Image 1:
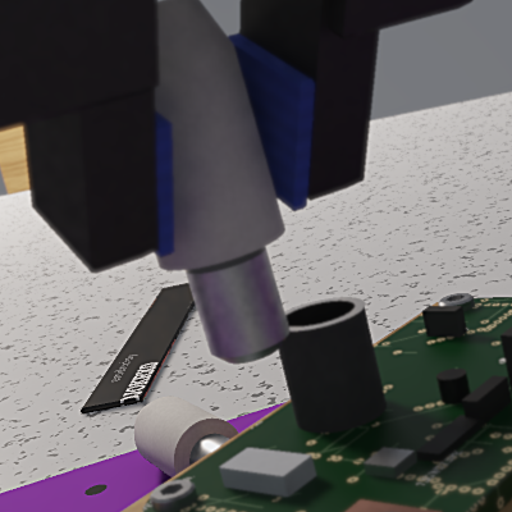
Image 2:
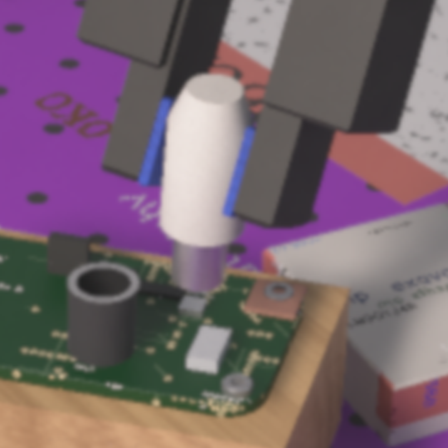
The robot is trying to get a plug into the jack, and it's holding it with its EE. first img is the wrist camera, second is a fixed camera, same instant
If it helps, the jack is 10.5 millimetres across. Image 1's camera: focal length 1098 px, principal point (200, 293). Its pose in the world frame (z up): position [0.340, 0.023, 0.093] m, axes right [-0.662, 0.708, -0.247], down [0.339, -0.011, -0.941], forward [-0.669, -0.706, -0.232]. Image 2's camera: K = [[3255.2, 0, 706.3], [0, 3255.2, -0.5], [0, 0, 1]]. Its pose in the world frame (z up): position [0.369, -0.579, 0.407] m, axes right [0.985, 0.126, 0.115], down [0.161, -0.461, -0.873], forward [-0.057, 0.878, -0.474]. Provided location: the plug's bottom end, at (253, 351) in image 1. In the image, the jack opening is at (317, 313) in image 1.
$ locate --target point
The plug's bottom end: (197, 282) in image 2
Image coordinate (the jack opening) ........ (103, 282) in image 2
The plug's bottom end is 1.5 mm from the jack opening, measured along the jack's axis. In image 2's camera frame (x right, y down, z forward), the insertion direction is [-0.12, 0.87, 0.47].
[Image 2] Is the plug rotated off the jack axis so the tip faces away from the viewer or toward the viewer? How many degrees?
away, 1°
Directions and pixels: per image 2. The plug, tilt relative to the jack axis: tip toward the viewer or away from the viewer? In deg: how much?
away, 1°
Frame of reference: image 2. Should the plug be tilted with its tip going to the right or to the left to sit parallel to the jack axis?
right
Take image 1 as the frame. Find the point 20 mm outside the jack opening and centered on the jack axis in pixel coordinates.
(284, 173)
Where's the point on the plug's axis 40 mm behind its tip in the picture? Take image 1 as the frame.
(159, 36)
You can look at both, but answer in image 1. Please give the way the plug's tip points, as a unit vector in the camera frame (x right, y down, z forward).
[0.28, 0.93, 0.25]
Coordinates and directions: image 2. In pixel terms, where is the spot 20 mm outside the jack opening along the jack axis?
(106, 194)
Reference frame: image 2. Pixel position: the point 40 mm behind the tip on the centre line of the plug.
(213, 106)
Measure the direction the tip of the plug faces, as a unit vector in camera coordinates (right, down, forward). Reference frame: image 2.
[-0.15, 0.86, 0.49]
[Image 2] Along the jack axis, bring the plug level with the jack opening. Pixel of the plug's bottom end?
(197, 288)
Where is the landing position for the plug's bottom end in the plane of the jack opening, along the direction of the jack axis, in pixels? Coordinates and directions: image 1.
(255, 362)
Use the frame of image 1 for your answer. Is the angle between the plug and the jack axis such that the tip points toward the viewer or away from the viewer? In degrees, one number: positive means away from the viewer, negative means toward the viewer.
+1
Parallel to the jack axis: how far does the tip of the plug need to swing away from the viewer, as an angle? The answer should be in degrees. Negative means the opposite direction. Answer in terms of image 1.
-1
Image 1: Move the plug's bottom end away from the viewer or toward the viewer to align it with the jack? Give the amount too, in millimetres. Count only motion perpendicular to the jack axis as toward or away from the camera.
away, 15.0 mm
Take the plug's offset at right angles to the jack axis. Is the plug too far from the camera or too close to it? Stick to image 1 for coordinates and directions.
Too close to the camera, by 15.0 mm.
